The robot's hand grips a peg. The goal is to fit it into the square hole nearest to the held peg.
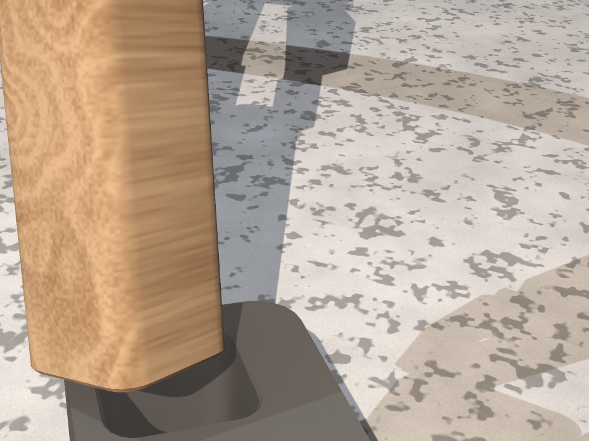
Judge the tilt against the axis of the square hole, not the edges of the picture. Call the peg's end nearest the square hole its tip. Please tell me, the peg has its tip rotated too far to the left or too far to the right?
Too far to the right.
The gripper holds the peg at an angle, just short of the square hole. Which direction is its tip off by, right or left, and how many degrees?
Right, 2.3 degrees
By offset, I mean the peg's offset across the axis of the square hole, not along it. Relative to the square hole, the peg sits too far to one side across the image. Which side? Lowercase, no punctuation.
left
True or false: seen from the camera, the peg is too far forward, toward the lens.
True
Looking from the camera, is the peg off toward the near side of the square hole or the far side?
Near side
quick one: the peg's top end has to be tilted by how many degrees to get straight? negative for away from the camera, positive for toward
+19.4°
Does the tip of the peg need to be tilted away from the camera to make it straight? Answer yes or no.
yes
